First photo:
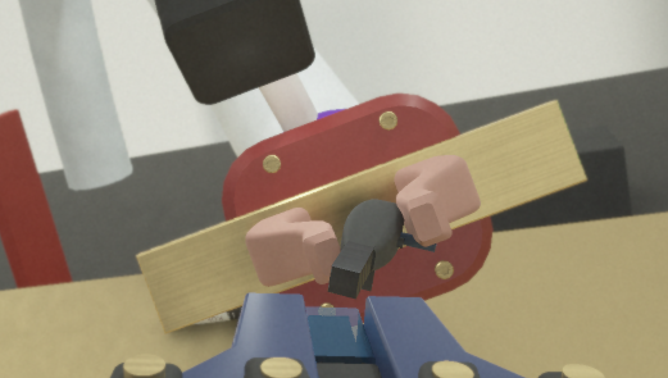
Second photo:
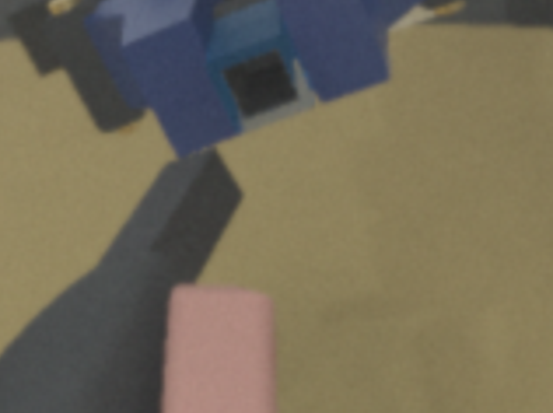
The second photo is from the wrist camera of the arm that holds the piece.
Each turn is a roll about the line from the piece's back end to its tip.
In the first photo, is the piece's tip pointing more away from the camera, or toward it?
toward

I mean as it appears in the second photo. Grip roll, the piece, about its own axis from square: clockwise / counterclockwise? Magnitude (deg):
29.6° counterclockwise

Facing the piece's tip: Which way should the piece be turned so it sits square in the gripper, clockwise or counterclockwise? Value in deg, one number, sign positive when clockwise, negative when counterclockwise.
-29.6
